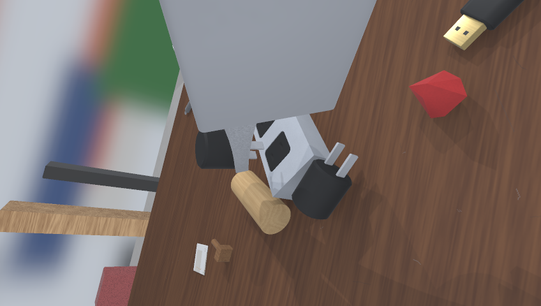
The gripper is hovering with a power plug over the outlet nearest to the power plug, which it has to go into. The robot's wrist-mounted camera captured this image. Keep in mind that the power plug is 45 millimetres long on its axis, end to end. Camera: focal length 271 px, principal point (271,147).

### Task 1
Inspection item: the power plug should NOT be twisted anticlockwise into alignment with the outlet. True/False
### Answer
False
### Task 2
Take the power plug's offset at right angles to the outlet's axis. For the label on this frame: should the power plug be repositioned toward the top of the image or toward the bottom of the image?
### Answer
Top
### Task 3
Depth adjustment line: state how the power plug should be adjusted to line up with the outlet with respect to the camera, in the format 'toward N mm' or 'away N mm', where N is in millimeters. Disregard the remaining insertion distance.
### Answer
toward 2.9 mm
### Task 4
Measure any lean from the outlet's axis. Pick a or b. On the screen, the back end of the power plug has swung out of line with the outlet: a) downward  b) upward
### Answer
a
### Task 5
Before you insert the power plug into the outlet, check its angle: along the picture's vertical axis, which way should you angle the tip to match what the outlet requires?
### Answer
Down
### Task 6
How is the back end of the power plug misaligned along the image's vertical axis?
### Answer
Tilted down
